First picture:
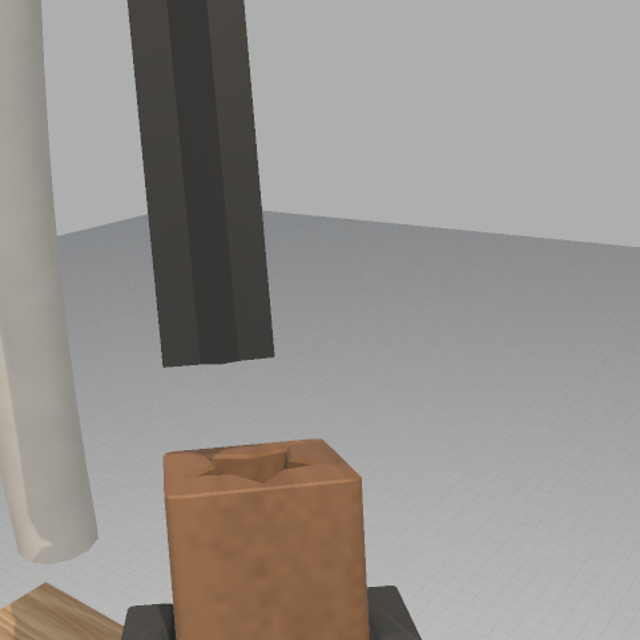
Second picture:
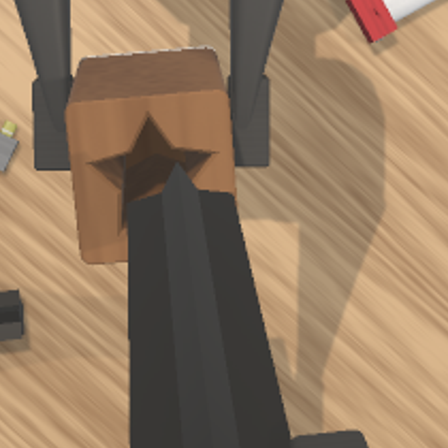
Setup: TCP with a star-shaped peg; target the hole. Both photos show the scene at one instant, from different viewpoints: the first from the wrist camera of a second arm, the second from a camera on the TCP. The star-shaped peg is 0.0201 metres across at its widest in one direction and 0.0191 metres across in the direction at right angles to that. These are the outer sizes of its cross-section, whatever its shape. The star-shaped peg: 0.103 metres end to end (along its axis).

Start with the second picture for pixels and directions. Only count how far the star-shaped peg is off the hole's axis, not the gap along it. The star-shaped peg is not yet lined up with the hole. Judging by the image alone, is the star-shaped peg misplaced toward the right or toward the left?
Toward the right

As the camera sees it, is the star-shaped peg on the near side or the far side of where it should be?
the far side

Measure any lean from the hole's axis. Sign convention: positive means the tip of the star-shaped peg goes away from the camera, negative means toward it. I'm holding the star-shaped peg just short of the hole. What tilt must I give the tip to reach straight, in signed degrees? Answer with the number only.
3.6

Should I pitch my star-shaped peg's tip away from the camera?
Yes.
